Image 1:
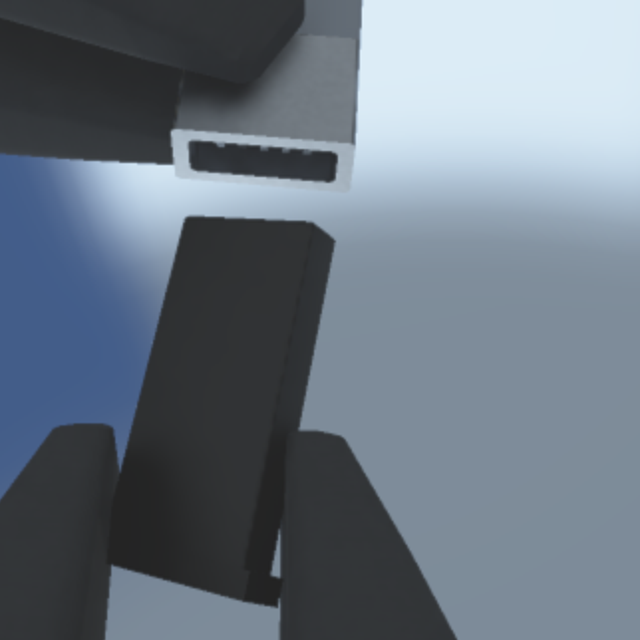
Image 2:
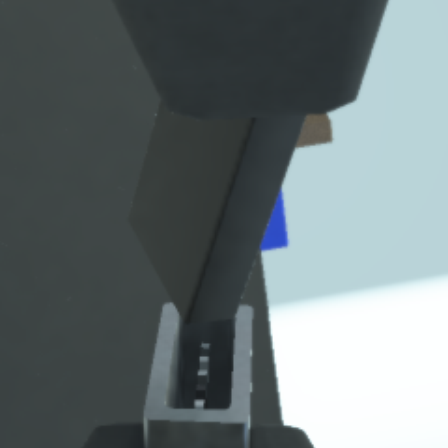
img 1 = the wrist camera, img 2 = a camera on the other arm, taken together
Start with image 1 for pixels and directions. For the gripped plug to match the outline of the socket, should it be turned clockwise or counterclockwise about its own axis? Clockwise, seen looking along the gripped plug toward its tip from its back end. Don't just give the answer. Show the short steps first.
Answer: Across its tip, its midline runs from [197, 222] to [326, 229]
Matched to the socket, that would run from [185, 210] to [334, 241]
So it's rolled about 28° counterclockwise
=> clockwise
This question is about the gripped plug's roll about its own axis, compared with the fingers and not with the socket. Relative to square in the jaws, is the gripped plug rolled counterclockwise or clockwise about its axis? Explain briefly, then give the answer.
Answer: Across its tip, its midline runs from [197, 222] to [326, 229]
Square in the fingers, that would run from [185, 209] to [334, 242]
So it's rolled about 31° counterclockwise
=> counterclockwise
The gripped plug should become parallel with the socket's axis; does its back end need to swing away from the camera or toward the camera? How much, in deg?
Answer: 15 degrees toward
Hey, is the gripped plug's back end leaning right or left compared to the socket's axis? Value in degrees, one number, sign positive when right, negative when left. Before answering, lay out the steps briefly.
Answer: Tip at [259, 226]
20 mm back along its center line: [204, 471]
If it were straight, that would be at [233, 461]
The difference has a component of 28.7 px left
At about 13.21 px/mm, that's 28.7 / 13.21 = 2.2 mm
Its back end leans asin(2.2 / 20) = 6° that way, so its tip points right
=> -6
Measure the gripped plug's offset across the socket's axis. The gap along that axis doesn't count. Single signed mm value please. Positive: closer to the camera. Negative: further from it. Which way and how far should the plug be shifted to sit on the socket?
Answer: -2.0
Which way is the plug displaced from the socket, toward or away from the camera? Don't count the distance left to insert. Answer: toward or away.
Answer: toward
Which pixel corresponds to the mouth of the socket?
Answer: [262, 161]
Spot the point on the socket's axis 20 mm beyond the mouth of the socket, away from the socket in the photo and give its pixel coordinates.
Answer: [239, 369]
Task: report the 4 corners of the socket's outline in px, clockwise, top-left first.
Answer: [187, 139], [338, 152], [335, 183], [189, 170]
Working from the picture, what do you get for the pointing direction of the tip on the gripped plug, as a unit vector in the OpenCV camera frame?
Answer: [0.22, -0.89, 0.41]
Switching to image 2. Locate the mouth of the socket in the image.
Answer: [202, 357]
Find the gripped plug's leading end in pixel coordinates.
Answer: [178, 268]
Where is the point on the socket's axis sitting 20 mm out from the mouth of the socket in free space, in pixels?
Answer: [204, 130]
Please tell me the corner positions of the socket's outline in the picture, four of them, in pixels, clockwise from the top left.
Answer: [178, 311], [236, 313], [230, 410], [163, 408]
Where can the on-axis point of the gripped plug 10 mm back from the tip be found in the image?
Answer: [210, 164]
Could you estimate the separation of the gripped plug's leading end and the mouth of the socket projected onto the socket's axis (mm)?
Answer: 8.0
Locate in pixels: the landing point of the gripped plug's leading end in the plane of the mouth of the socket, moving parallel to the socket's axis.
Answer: [178, 353]
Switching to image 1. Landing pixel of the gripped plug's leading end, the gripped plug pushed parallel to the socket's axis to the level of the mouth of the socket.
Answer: [267, 149]
